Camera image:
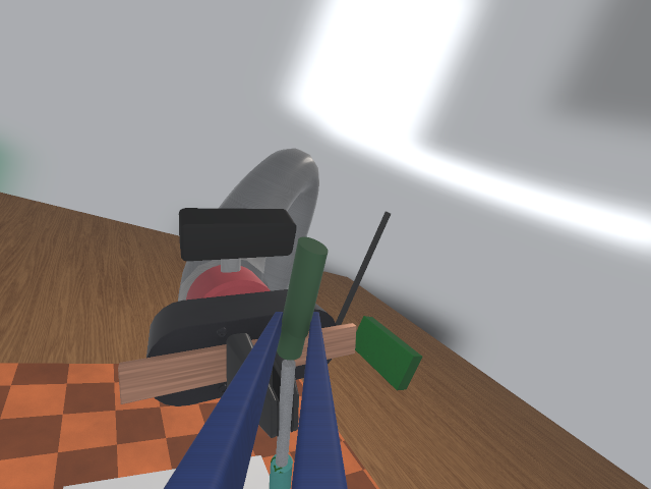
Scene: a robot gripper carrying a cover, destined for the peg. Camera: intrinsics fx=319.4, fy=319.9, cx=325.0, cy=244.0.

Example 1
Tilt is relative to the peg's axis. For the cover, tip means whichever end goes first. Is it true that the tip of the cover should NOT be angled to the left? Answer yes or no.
yes

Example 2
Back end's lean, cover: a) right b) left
a

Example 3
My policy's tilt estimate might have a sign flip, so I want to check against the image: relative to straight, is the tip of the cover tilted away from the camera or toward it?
The tip is tilted away from the camera.
